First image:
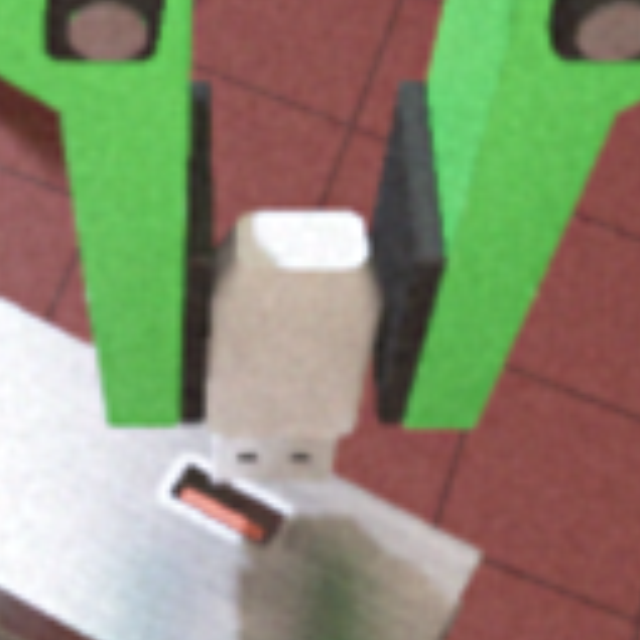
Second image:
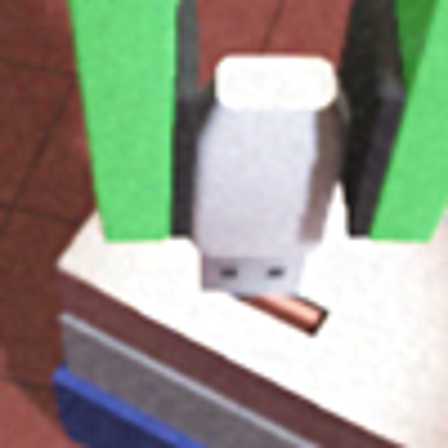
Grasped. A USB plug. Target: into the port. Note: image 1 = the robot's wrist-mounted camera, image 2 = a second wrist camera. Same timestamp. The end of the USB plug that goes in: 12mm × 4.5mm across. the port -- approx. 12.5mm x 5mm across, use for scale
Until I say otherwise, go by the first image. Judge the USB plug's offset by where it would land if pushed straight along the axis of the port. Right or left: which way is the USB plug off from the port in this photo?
It's off to the right.
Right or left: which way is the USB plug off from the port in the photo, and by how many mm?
Right, 4 mm
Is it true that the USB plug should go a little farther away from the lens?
No
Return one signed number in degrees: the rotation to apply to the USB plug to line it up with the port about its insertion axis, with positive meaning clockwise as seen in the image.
31
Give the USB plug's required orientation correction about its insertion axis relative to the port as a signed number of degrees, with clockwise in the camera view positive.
31°
